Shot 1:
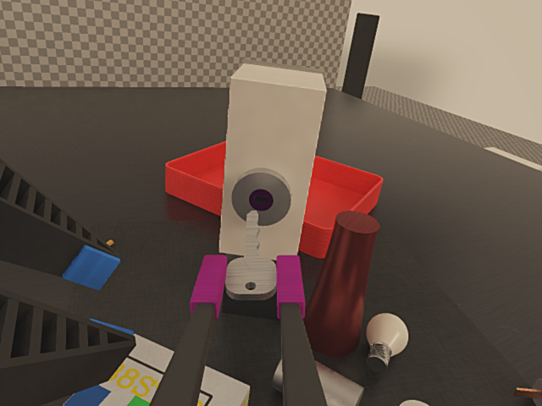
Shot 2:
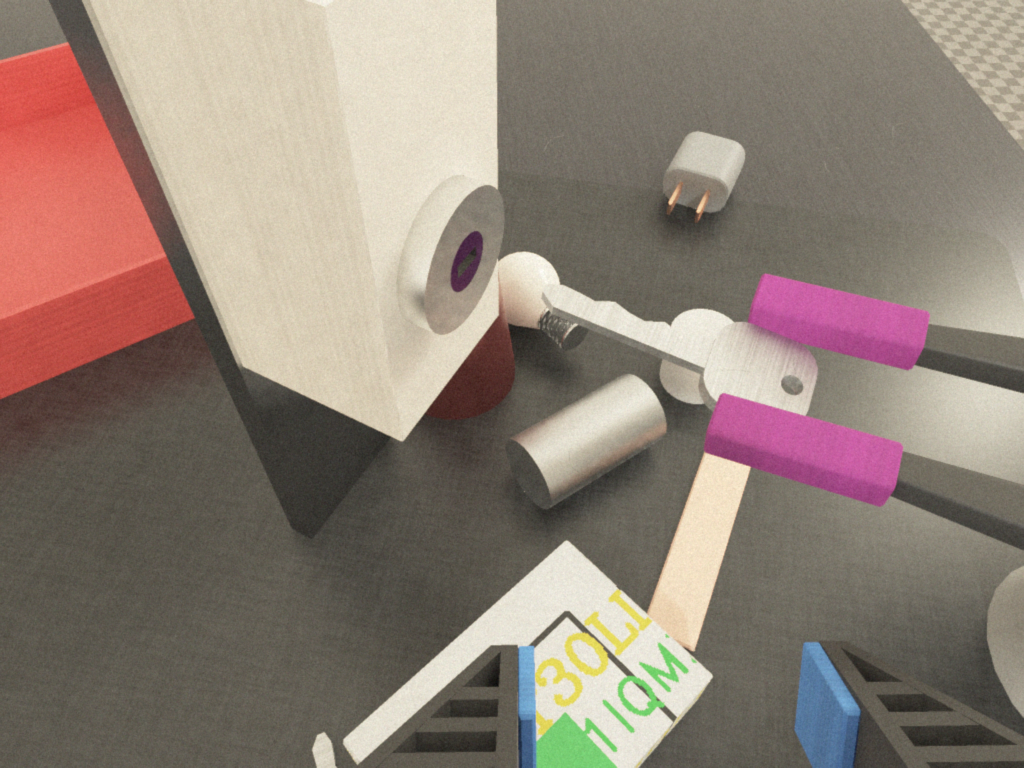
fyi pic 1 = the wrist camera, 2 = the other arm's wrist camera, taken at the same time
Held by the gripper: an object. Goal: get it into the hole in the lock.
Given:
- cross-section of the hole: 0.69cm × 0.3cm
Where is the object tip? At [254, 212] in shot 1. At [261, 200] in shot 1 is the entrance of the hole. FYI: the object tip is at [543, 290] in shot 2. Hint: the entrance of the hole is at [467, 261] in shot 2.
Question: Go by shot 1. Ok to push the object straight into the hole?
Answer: No. Swing the object's back end 6° to the left and 7° toward the viewer, pivoting on its tip. Turn it 7° clockwise, as seen from its back end. Shift the object 1.9 mm to the right and 2.0 mm away from the viewer. Then slide it straight in.
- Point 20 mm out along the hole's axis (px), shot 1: [256, 219]
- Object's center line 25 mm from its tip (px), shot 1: [252, 249]
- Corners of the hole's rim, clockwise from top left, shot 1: [254, 196], [268, 198], [267, 203], [253, 201]
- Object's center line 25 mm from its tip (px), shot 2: [672, 342]
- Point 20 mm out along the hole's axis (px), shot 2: [560, 298]
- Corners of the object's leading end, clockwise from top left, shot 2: [546, 283], [545, 290], [541, 298], [542, 291]
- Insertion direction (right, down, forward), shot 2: [-0.89, -0.38, 0.27]
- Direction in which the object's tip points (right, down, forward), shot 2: [-0.92, -0.38, 0.11]
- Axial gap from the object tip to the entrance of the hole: 17.3 mm
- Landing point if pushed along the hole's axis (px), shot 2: [461, 259]
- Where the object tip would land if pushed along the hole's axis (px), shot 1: [258, 195]
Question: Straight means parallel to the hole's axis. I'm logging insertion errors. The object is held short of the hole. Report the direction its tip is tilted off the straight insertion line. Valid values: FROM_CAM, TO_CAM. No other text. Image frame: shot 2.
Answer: TO_CAM
